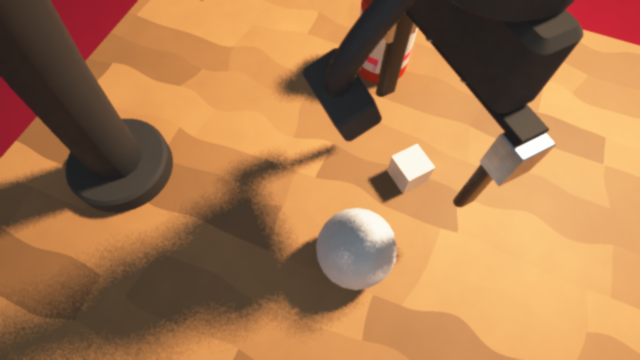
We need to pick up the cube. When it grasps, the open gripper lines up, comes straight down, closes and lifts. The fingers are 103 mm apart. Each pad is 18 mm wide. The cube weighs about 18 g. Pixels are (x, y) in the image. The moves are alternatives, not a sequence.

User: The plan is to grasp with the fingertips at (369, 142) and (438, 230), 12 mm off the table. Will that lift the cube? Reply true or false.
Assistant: true

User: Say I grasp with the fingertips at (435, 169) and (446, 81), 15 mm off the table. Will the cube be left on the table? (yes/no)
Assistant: yes

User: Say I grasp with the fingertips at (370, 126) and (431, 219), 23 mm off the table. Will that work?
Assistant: Yes.
